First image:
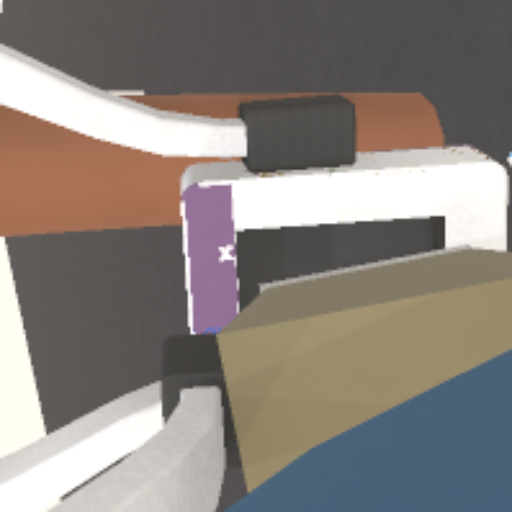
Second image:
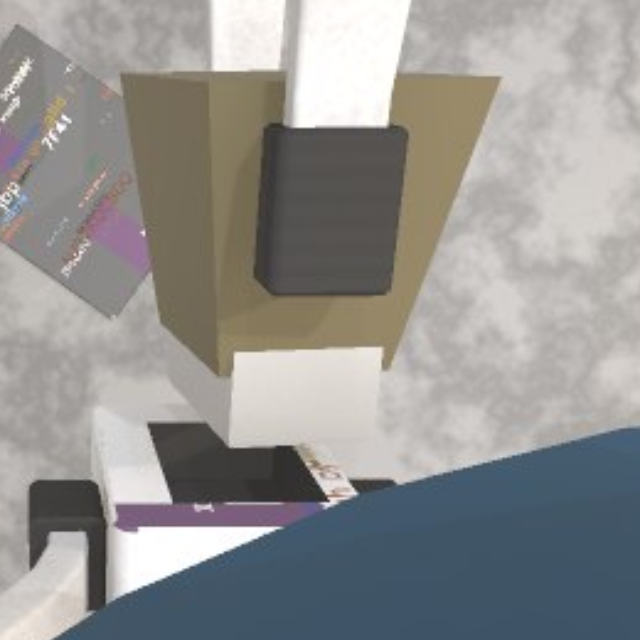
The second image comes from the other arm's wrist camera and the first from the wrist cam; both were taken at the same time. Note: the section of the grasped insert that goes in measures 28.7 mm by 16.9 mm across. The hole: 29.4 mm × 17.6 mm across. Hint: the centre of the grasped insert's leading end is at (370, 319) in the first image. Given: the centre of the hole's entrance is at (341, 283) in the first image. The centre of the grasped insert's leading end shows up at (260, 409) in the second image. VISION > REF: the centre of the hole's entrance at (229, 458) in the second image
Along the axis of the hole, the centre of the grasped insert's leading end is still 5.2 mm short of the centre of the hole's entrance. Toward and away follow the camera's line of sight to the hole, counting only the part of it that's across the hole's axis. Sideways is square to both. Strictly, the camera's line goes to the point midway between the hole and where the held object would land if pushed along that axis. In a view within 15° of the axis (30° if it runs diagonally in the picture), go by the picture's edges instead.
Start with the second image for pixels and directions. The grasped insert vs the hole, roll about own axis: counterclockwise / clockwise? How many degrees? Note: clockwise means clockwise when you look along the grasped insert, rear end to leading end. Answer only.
Counterclockwise, 7°
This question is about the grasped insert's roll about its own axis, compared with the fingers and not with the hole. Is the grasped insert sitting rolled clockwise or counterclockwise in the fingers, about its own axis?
Counterclockwise
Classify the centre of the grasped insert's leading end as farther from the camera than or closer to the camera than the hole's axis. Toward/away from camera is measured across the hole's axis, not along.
Farther
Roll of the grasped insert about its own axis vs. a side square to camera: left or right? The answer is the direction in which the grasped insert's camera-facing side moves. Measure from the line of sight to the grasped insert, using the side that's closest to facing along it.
Right
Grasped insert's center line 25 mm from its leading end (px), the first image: (402, 380)
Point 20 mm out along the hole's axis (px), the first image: (361, 325)
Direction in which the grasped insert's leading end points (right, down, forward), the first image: [0.01, -0.33, 0.95]
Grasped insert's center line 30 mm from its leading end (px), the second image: (278, 160)
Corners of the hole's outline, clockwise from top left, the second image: (146, 422), (276, 421), (330, 502), (172, 503)
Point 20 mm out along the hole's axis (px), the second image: (239, 297)
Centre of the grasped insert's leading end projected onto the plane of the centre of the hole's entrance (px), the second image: (257, 449)
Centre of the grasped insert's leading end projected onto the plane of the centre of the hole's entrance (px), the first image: (364, 309)
